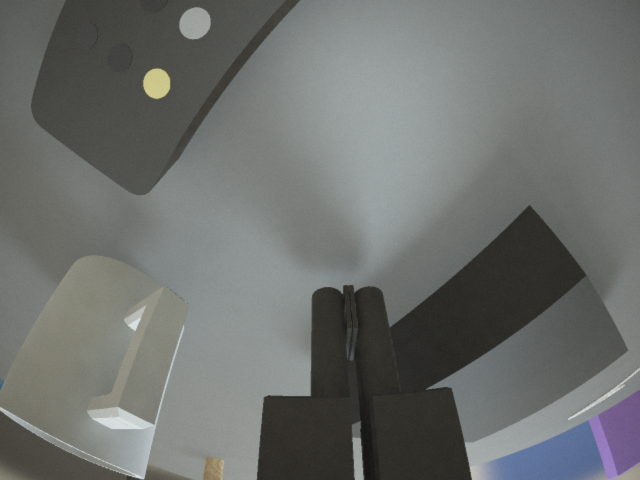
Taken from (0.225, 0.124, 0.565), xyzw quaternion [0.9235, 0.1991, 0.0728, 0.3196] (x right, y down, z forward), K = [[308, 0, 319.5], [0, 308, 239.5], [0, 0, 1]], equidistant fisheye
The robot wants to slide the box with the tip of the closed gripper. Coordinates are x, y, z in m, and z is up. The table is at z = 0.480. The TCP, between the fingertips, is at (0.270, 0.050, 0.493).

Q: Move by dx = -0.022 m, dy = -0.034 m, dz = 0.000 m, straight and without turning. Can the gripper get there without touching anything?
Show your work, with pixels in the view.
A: Path of the gripper's tip: (346, 302) to (262, 336)
Height above the table: 0.013 m to 0.013 m
Nothing is in the way.
Answer: Yes.
